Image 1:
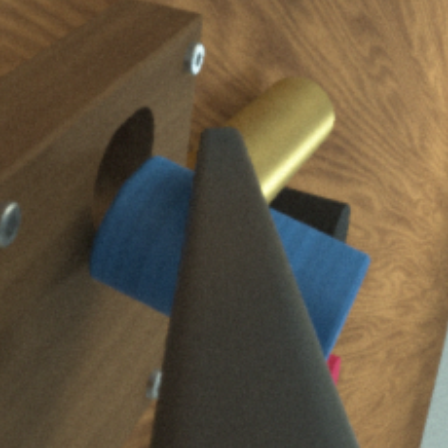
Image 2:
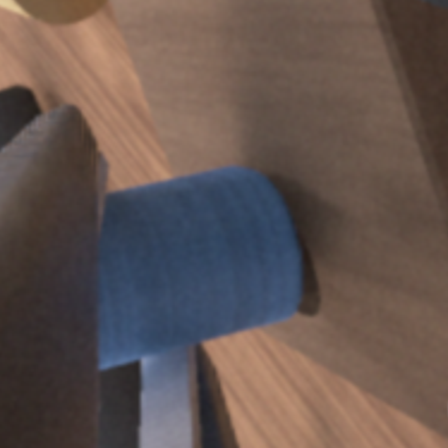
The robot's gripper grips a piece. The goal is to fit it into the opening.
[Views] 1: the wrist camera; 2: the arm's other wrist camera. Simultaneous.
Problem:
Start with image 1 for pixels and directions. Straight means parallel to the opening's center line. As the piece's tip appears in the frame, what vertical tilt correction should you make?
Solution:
Tip tilted down

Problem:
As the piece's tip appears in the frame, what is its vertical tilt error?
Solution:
Tip tilted up

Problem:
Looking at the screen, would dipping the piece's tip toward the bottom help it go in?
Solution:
Yes

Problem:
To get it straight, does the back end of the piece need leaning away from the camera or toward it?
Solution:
Toward the camera

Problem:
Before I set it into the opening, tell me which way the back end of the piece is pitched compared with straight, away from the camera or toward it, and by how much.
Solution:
Away from the camera by 5°

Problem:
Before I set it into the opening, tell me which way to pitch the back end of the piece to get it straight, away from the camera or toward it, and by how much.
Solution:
Toward the camera by 5°

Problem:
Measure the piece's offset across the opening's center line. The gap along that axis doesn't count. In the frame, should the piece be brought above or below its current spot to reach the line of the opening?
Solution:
Above

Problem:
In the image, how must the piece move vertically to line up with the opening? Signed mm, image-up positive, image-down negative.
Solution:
+5.9 mm

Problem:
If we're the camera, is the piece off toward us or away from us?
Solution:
toward us

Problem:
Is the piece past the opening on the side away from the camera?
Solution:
No

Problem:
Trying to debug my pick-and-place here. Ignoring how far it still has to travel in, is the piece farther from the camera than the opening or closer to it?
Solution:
Closer
